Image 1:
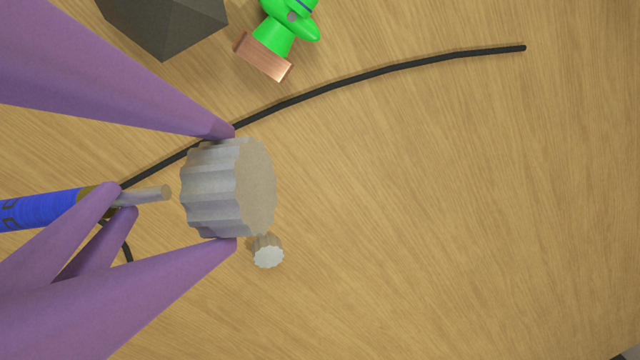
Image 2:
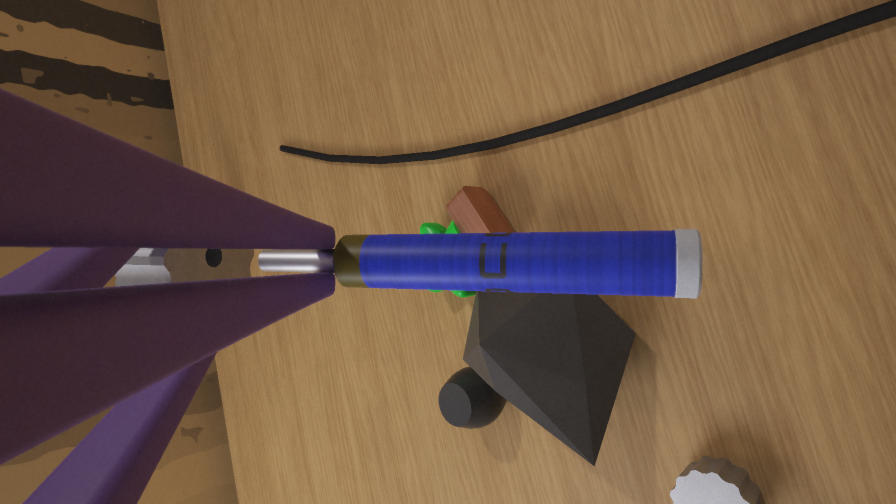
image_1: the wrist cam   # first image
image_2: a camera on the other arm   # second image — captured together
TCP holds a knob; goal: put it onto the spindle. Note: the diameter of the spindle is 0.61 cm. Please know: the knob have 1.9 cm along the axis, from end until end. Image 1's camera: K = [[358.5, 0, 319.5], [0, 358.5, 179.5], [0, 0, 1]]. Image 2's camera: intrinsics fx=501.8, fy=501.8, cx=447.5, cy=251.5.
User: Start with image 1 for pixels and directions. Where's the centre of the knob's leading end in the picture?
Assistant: x=209, y=190
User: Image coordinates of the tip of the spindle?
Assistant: x=166, y=192
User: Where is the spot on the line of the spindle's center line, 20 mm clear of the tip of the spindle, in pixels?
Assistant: x=216, y=185
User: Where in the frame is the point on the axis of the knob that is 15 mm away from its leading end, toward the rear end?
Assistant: x=248, y=187
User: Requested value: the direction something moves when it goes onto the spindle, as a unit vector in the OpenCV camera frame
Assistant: [-0.97, 0.14, 0.22]
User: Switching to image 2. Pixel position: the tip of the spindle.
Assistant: x=266, y=260
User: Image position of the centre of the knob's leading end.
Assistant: x=214, y=256
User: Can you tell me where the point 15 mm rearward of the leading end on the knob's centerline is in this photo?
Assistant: x=172, y=255
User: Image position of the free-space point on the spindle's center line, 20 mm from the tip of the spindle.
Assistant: x=210, y=260
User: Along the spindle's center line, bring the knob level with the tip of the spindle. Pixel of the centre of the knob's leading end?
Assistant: x=263, y=256
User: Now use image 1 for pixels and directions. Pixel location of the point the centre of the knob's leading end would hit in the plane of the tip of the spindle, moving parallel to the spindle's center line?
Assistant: x=166, y=196
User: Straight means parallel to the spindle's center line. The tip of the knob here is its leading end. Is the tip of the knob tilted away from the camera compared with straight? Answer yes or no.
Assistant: yes
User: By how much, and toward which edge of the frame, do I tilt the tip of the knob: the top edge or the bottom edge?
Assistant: 3° toward the bottom edge
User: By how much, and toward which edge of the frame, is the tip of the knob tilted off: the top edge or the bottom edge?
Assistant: 3° toward the top edge
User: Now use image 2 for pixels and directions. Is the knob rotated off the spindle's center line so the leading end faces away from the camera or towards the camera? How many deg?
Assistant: Away, 4 deg
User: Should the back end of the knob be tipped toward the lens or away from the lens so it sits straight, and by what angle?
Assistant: Away from the lens, 4°
